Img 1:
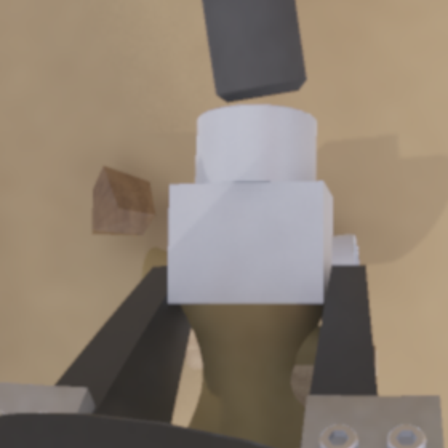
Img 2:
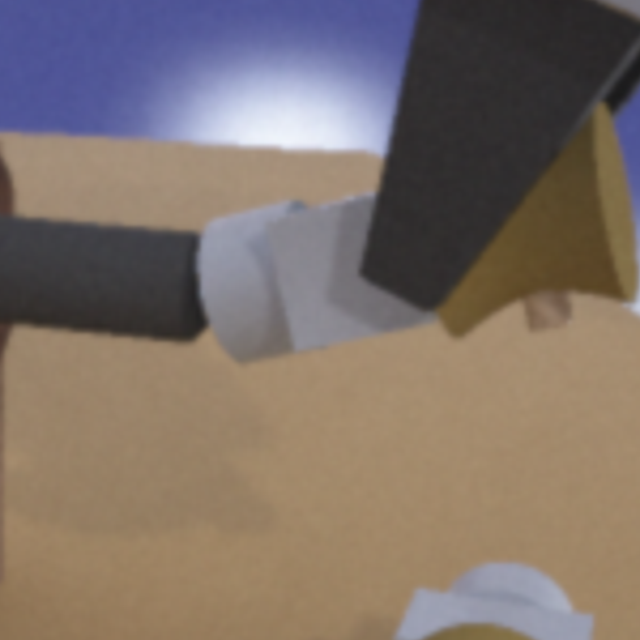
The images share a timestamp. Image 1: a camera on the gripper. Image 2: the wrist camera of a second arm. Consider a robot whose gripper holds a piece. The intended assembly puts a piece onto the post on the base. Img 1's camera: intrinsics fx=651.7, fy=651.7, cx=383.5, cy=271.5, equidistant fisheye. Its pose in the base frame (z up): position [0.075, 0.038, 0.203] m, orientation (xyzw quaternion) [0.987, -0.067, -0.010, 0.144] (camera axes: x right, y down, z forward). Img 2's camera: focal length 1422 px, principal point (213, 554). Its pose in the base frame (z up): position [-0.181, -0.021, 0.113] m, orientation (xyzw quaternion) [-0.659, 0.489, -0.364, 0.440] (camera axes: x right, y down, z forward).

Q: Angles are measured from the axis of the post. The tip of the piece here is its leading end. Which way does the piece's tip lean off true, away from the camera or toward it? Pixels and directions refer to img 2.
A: Away

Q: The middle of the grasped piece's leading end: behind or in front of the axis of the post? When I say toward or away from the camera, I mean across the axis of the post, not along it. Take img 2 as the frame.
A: In front

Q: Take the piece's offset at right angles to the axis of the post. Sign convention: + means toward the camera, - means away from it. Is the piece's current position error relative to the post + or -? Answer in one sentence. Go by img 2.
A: The error is +.

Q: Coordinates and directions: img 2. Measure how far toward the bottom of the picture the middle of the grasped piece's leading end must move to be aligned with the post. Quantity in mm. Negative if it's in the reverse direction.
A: 0

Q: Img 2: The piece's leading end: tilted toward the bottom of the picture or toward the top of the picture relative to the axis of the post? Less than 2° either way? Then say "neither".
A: Down
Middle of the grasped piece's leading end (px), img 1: (257, 120)
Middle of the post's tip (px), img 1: (262, 96)
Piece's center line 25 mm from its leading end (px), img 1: (254, 243)
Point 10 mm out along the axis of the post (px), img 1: (270, 145)
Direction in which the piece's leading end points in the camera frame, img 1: [0.00, -1.00, 0.03]
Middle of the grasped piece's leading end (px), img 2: (230, 292)
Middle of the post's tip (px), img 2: (206, 289)
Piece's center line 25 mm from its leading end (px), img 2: (372, 260)
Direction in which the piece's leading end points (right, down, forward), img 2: [-0.89, 0.12, 0.43]
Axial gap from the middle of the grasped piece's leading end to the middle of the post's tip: 5 mm
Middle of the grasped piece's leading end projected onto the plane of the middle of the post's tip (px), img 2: (203, 290)
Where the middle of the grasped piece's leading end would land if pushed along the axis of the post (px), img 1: (253, 98)
